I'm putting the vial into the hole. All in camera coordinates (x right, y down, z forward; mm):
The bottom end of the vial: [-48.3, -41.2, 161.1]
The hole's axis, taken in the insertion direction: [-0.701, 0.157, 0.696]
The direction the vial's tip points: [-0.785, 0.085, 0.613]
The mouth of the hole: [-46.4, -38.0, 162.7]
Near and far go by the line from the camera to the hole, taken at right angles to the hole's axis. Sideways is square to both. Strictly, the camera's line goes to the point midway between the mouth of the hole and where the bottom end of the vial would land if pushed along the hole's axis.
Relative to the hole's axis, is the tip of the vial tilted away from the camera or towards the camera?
towards
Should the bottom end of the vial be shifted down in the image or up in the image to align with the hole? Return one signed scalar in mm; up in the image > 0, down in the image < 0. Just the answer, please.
-4
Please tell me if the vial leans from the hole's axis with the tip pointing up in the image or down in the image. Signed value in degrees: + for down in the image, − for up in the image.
-7.4
